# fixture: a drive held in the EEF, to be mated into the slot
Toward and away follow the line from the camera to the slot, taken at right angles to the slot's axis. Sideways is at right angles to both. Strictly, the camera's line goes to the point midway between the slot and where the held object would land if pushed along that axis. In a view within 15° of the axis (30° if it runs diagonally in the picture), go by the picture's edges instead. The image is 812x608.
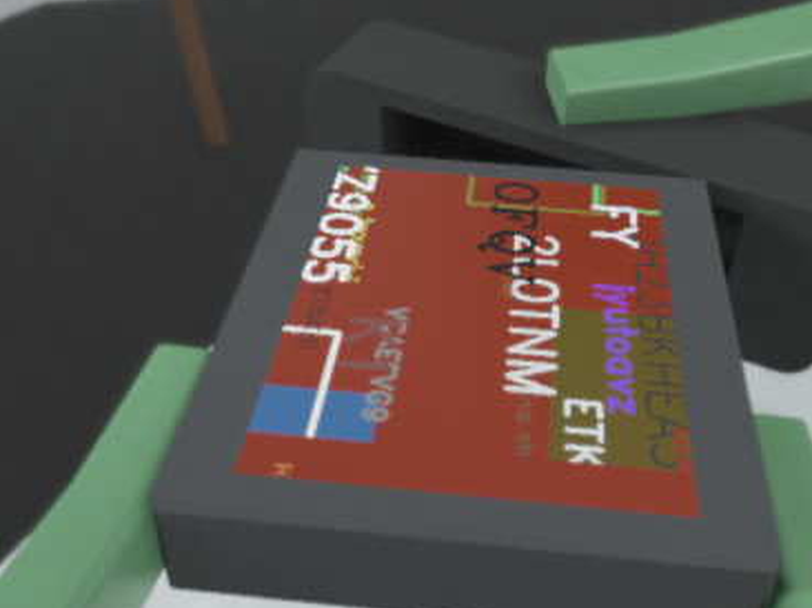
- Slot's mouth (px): (547, 193)
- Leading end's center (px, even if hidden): (496, 200)
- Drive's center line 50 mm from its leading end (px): (472, 433)
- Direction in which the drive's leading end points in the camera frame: [0.09, -0.54, 0.83]
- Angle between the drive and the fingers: 0°
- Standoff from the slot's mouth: 11.4 mm
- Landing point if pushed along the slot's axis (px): (522, 163)

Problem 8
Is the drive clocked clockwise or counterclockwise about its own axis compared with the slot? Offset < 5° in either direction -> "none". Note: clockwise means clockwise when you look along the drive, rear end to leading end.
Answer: none

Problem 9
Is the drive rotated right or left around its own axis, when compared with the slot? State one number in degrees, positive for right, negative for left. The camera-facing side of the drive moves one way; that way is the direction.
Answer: -1

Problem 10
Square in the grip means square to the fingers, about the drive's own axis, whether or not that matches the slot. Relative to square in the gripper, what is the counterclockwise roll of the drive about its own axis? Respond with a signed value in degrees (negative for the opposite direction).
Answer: 2

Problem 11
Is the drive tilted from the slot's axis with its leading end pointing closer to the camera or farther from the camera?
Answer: Farther

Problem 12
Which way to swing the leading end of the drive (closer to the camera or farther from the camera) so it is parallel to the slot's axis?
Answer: Closer

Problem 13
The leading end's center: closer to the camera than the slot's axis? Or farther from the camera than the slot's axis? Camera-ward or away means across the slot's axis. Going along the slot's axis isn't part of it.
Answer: Closer

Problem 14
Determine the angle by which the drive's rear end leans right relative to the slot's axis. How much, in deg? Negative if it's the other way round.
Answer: 17

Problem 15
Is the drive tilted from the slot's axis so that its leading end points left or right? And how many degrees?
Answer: Left, 17°
